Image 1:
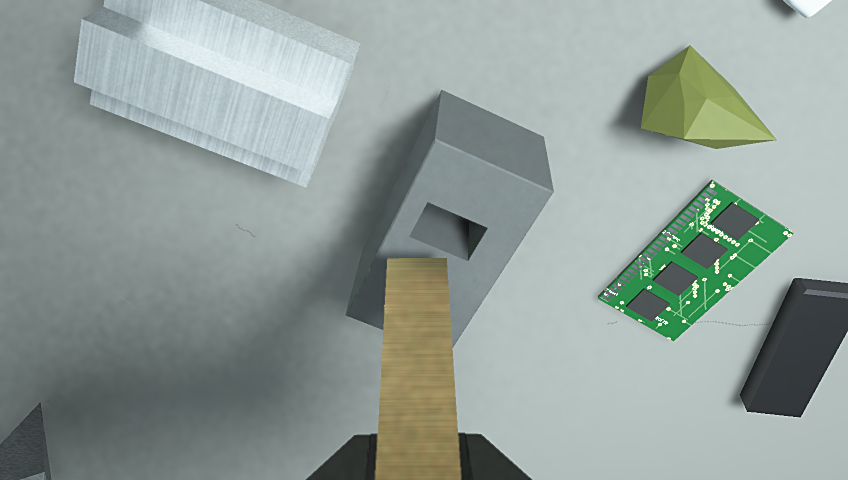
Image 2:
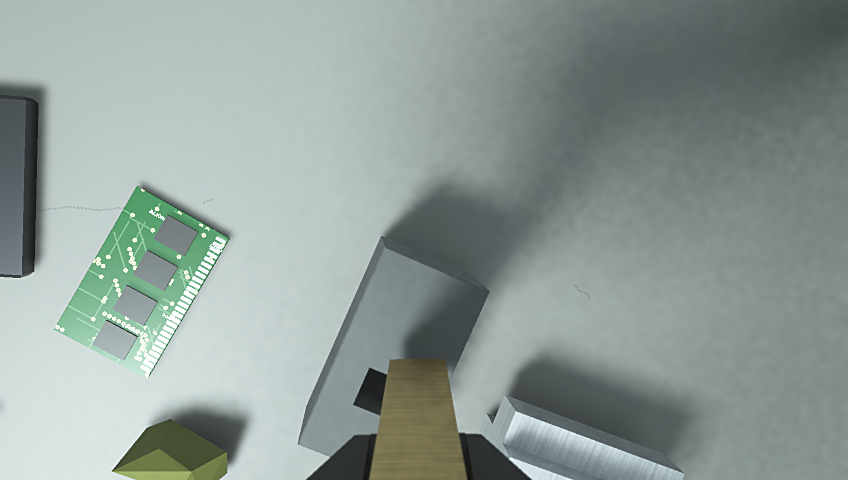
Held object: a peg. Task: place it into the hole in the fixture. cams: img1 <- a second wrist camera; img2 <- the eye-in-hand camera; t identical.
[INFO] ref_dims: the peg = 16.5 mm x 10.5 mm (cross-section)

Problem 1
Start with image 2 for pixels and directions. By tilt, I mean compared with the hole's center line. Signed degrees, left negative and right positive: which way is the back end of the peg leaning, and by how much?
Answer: -4.2°

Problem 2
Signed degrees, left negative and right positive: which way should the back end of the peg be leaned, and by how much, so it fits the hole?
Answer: +4.2°

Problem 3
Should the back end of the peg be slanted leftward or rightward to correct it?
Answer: It should be slanted rightward.

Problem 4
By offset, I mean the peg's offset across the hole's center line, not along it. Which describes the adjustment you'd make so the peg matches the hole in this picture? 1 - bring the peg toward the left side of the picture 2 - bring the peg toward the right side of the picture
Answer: 1

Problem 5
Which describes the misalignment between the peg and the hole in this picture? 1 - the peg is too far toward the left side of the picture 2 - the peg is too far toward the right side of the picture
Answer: 2

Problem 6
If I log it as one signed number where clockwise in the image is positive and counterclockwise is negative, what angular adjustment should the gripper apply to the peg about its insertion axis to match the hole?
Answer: 24.1°

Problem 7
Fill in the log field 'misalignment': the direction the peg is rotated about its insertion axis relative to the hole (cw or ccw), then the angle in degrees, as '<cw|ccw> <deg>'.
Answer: ccw 24.1

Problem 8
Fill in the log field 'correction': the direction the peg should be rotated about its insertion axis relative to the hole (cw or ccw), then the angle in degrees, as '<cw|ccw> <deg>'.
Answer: cw 24.1

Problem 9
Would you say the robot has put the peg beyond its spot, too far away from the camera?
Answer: No

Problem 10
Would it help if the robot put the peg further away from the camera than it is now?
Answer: Yes

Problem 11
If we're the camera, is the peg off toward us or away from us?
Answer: toward us

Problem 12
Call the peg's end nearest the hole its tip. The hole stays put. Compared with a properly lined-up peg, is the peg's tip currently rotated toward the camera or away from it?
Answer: The tip is rotated 2.9° away from the camera.
